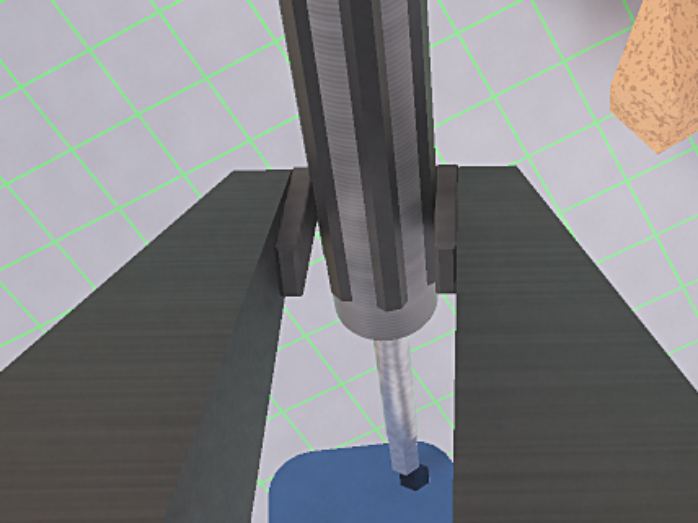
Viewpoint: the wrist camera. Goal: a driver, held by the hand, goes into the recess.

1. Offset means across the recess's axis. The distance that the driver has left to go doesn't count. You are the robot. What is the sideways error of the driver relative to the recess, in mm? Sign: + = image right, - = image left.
-1 mm
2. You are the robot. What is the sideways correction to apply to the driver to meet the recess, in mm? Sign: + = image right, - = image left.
+1 mm
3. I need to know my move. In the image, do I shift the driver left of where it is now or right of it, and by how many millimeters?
Right of it, 1 mm
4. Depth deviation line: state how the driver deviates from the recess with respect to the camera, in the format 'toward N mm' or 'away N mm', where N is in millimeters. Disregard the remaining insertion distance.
away 1 mm
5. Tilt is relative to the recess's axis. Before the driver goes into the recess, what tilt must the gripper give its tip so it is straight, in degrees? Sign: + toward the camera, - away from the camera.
+2°
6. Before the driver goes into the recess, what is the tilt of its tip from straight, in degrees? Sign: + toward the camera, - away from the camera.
-2°
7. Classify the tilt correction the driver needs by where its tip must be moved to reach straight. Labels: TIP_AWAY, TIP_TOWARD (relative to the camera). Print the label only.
TIP_TOWARD
